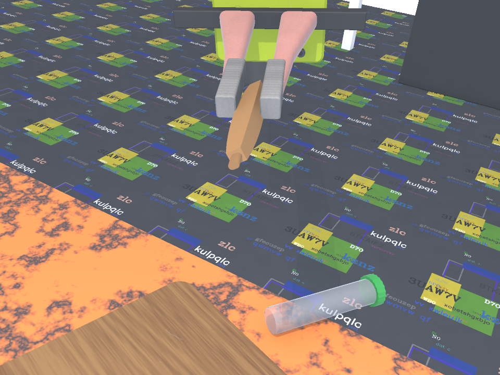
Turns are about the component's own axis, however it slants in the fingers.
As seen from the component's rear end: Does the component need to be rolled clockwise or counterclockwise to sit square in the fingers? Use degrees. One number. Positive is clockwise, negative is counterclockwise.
-25
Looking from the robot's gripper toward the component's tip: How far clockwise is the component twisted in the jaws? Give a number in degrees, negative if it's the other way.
25
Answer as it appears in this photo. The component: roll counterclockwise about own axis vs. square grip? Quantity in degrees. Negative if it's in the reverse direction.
25
